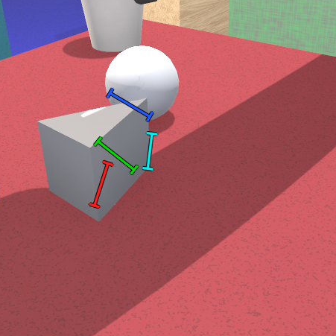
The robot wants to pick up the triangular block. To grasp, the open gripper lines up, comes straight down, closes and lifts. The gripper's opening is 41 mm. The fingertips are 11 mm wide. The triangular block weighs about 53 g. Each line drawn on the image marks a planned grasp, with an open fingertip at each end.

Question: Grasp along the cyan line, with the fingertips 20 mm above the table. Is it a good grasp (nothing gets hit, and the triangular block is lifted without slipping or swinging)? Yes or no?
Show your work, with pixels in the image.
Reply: Open fingertips: (147, 168) and (152, 133)
Way in: clear.
The fingers overlap it by 24 mm from their tips.
Width at the pads: 13 mm
Once gripped, the pads press on it about 20° from head-on.
Weight: about 53 g
Center of mass: (97, 157), 36 mm horizontally from the middle of where it's gripped
The pads can hold that.
Answer: Yes
